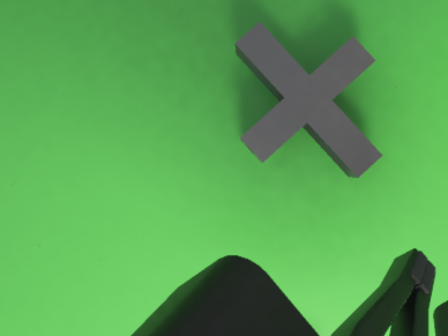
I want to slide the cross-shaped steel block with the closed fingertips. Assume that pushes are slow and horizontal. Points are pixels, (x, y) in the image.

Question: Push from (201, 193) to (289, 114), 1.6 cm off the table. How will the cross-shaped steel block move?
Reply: It slides along with almost no turn.
